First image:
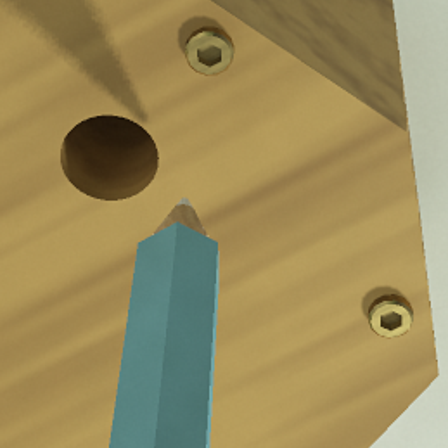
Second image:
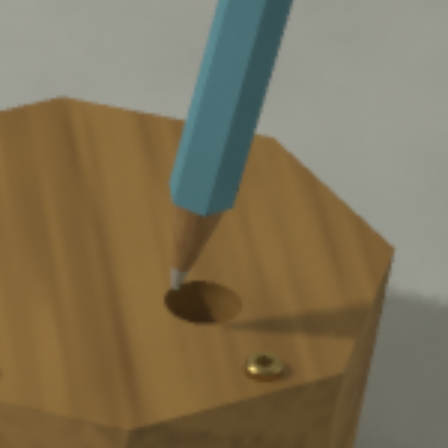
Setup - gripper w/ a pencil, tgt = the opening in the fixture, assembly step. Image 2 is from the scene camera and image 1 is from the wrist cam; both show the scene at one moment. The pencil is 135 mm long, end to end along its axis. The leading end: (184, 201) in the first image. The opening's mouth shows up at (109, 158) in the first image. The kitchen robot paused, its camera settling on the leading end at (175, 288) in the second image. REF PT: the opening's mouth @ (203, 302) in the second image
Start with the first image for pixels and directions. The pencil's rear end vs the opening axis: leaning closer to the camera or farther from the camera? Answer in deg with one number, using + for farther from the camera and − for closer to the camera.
-6
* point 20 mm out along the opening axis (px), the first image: (96, 250)
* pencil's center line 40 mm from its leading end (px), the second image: (242, 45)
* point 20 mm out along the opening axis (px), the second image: (222, 184)
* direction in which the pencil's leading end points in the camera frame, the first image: [-0.02, -0.41, 0.91]
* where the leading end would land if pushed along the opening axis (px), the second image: (168, 329)
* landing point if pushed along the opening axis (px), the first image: (187, 170)
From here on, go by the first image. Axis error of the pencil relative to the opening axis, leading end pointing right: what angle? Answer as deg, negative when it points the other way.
1
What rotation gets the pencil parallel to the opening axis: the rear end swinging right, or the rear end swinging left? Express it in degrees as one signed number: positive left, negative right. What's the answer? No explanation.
-1
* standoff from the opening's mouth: 7.2 mm
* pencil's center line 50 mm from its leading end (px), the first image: (162, 429)
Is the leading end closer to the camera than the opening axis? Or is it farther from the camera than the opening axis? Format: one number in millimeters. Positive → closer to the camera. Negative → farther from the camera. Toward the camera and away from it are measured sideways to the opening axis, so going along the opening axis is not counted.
-0.4
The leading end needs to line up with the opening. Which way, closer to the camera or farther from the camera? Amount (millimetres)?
closer, 0.4 mm
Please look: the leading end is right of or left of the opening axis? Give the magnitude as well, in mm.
right, 9.1 mm
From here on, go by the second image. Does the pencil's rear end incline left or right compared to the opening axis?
right
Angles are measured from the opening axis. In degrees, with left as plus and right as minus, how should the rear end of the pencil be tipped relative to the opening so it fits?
+6°
